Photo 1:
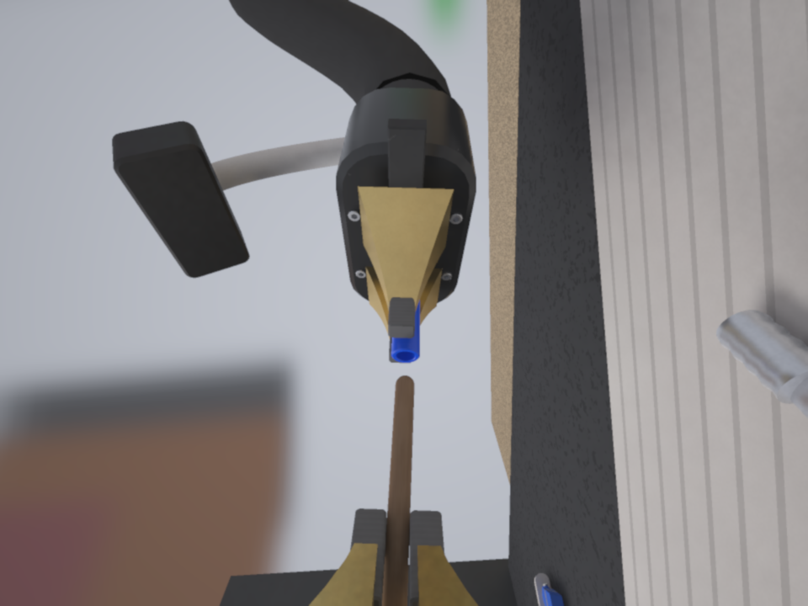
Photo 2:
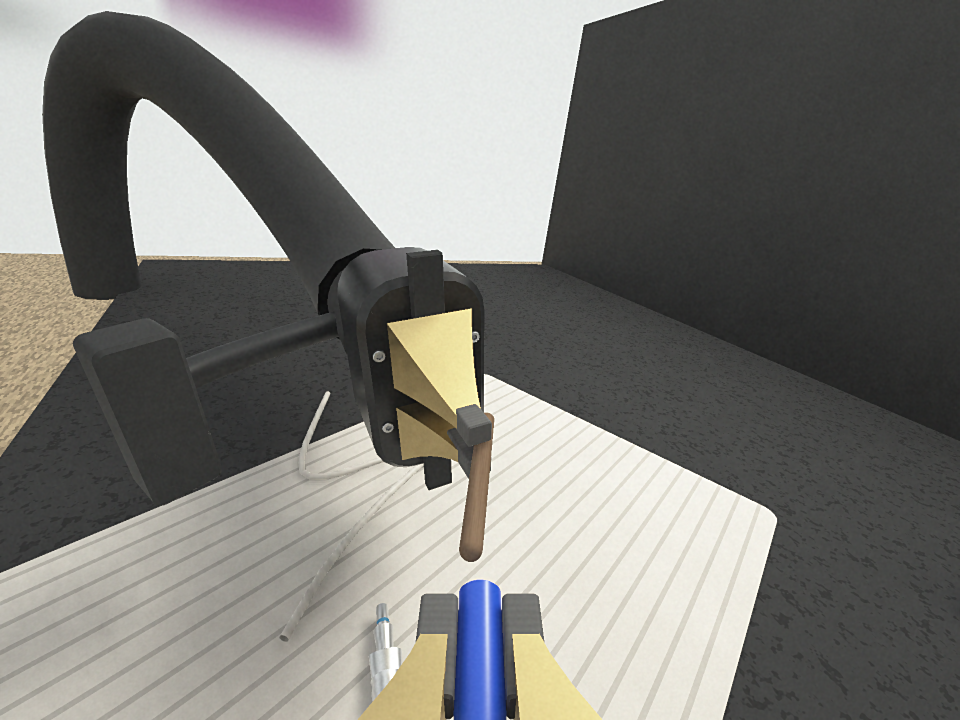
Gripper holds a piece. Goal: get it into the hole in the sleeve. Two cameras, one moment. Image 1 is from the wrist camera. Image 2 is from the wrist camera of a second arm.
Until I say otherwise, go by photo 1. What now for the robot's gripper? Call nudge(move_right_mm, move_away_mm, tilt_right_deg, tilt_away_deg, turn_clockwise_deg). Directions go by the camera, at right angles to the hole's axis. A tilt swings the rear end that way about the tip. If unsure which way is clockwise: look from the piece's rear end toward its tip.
nudge(-0.1, 2.6, 1, -5, 0)

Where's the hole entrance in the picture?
[405, 356]

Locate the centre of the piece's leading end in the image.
[405, 376]

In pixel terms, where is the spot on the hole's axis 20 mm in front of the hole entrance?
[404, 413]

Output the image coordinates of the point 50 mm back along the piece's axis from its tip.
[396, 567]

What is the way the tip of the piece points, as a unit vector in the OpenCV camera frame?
[0.05, -0.84, 0.54]

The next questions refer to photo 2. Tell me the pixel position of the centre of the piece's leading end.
[469, 559]

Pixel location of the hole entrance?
[480, 591]

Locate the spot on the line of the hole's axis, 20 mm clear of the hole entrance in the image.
[480, 522]

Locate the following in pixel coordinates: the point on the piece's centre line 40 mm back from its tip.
[482, 451]

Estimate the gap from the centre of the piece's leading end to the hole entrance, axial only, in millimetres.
8.6 mm

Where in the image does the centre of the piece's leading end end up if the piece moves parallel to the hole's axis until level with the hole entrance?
[468, 591]

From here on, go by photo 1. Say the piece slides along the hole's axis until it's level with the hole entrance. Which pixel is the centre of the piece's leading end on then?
[406, 352]
